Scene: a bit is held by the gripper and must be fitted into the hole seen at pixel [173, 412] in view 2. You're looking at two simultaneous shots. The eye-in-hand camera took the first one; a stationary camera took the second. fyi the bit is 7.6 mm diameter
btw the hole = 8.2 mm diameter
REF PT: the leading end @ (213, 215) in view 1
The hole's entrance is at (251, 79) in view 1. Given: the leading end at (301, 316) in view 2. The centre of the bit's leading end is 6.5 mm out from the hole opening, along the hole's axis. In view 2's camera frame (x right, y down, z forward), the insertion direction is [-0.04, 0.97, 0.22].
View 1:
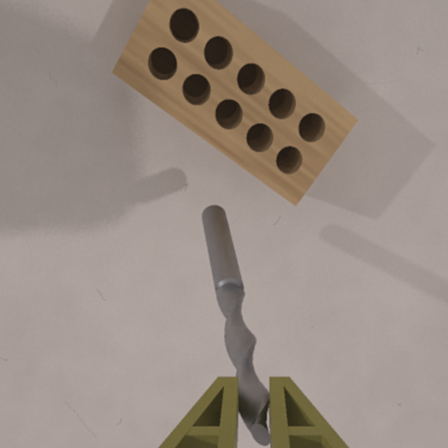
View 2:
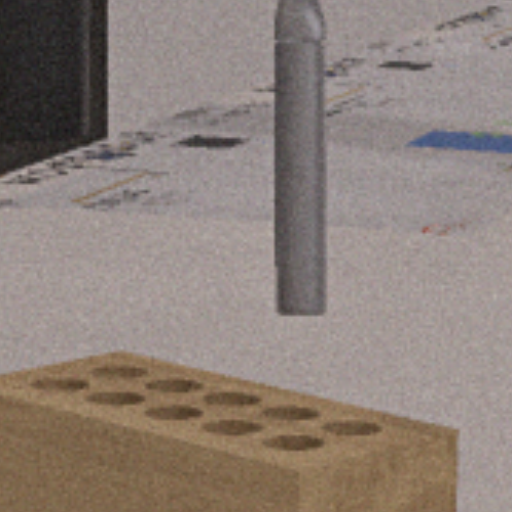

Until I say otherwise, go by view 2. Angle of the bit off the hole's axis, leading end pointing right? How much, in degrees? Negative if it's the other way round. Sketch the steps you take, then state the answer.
Leading end at (301, 316)
30 mm back along its center line: (300, 115)
If it were straight, that would be at (304, 116)
The difference has a component of 3.3 px left
At about 6.83 px/mm, that's 3.3 / 6.83 = 0.5 mm
Its tail end leans asin(0.5 / 30) = 1° that way, so its leading end points right
Final answer: 1
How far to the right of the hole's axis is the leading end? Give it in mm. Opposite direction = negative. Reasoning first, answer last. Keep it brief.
Leading end at (301, 316), hole at (173, 412)
Gap along the axis ≈ 6.5 mm
Pushed straight in, it lands at (300, 358)
Its miss has a component of 126.4 px right
Scale that way ≈ 7.06 px/mm
Offset = 126.4 / 7.06 = 17.9 mm
Final answer: 17.9
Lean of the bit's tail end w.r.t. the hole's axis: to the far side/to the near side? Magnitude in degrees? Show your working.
If it were straight, the bit would be seen about 78° from end-on
It's seen about 91° from end-on
Its tail end leans 91 - 78 = 13° to the far side, so its leading end points to the near side
Final answer: far side, 13°
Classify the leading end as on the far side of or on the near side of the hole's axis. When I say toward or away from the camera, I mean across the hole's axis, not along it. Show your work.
Leading end at (301, 316), hole at (173, 412)
Gap along the axis ≈ 6.5 mm
Pushed straight in, it lands at (300, 358)
Its miss has a component of 55.8 px to the far side
Scale that way ≈ 1.62 px/mm
Offset = 55.8 / 1.62 = 34.4 mm
Final answer: far side
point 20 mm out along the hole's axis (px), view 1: (258, 85)
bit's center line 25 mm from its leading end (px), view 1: (222, 258)
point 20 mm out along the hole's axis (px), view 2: (174, 270)
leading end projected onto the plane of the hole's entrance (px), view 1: (212, 209)
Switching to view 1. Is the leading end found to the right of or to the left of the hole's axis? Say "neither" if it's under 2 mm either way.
left
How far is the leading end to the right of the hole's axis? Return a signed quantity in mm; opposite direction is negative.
-12.4
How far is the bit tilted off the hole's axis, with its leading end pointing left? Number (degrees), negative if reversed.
3
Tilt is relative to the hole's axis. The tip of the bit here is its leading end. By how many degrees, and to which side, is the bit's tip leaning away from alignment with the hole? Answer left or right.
3 degrees, left
